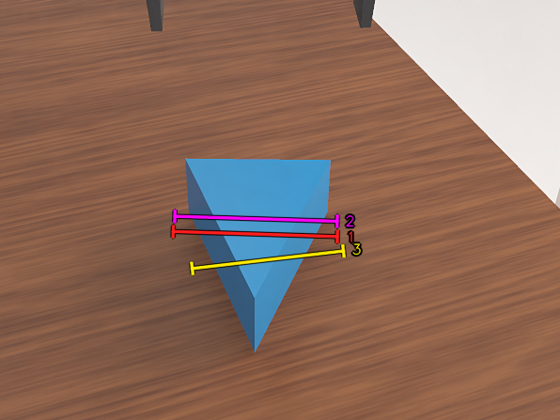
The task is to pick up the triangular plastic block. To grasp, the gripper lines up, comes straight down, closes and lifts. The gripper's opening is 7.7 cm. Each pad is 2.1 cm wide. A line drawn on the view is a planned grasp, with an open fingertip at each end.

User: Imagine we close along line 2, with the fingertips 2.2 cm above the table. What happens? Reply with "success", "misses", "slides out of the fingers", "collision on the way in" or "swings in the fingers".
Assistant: success
